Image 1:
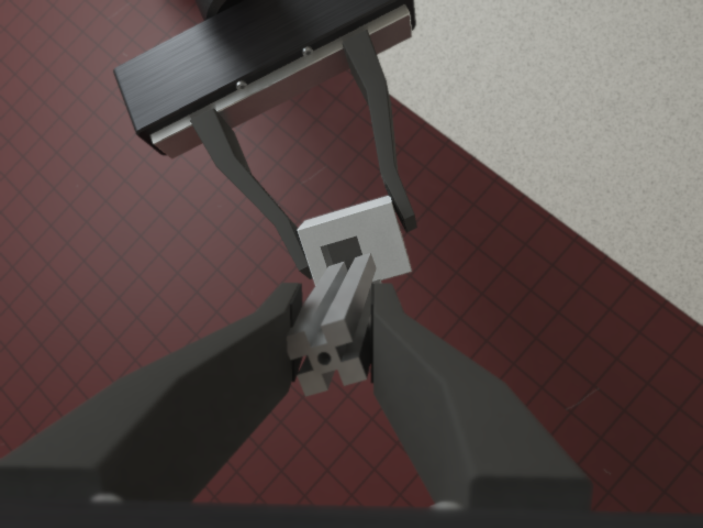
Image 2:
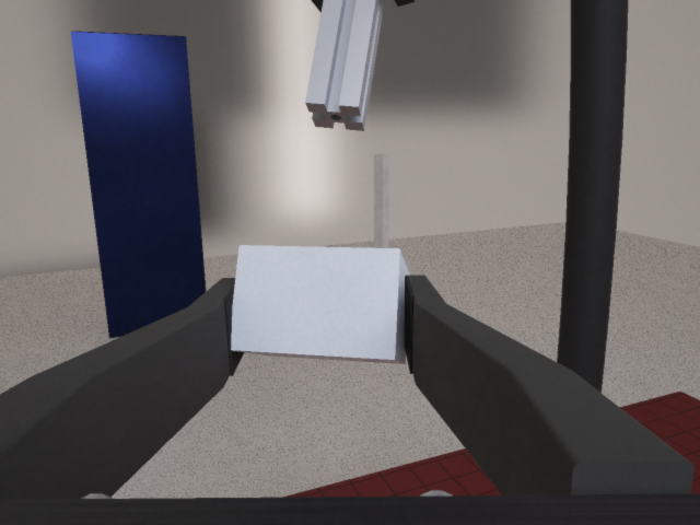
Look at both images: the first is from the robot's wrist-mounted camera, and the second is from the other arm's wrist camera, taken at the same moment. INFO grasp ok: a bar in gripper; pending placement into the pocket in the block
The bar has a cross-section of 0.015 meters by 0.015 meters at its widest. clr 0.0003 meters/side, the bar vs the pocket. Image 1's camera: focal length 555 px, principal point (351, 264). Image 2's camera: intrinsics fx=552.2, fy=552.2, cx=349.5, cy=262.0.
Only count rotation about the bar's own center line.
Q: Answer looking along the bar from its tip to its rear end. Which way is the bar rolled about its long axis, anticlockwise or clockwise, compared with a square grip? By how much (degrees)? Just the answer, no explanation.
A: 20° clockwise
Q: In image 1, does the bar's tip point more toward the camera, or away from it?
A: away
